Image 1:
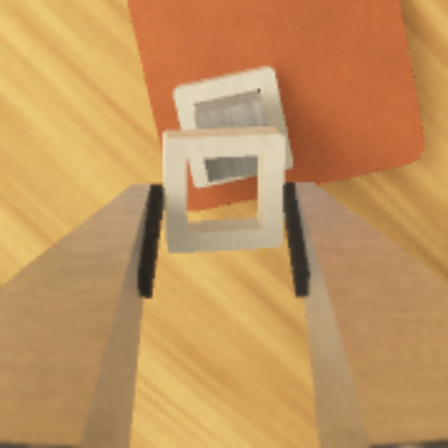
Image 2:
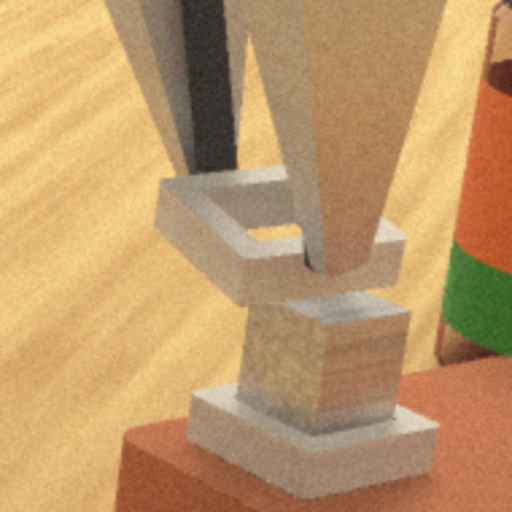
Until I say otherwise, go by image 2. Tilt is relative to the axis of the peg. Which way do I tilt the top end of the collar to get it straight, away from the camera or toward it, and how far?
Away from the camera, 9 degrees
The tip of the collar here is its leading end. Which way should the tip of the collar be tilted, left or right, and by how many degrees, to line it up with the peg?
Right, 2 degrees
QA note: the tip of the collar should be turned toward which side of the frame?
Right
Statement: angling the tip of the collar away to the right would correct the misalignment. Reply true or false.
true
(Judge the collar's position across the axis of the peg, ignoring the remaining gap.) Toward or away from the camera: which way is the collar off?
Toward the camera
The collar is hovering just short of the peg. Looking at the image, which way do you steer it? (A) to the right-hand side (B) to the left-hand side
A
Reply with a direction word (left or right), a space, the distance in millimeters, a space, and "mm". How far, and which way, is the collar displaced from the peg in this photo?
left 8.3 mm
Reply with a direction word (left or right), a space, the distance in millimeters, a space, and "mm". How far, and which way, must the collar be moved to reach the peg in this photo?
right 8.3 mm
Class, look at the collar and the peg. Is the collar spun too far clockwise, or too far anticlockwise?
clockwise
